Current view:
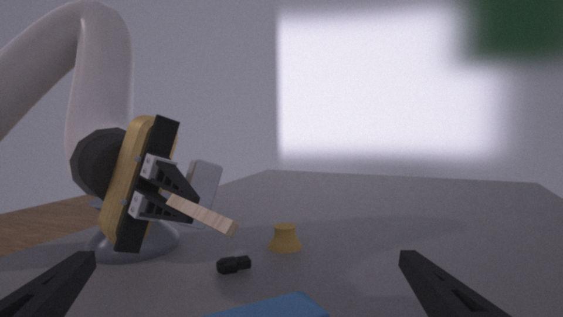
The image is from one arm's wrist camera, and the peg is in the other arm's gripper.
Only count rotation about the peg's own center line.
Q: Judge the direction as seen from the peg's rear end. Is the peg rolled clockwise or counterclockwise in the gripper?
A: Counterclockwise
